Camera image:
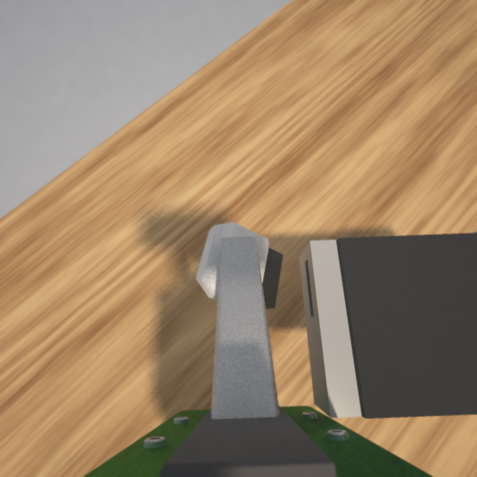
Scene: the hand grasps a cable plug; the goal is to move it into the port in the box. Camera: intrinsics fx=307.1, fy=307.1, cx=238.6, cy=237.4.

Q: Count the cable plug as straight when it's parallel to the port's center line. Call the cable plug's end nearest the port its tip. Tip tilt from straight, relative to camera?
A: 28.8° away from the camera.

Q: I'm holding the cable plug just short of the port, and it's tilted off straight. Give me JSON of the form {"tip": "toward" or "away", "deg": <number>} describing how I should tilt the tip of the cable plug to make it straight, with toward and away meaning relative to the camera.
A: {"tip": "toward", "deg": 28.8}

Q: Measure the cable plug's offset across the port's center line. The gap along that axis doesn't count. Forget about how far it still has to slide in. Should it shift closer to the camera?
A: No

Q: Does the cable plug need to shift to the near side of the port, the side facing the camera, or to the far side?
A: far

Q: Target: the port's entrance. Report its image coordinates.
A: [309, 287]

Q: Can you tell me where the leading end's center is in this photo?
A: [275, 281]

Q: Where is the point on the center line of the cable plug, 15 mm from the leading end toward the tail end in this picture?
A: [242, 267]

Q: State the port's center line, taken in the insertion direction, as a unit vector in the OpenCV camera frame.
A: [1.00, -0.04, 0.00]

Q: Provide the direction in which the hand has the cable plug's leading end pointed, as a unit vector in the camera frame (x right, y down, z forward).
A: [0.83, 0.39, 0.39]

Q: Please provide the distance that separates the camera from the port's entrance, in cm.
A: 12.2 cm

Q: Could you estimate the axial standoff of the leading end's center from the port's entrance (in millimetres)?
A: 13

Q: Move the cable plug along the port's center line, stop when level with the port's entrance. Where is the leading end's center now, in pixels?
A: [310, 280]

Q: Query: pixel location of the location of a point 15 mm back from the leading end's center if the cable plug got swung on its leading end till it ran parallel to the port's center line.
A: [235, 282]
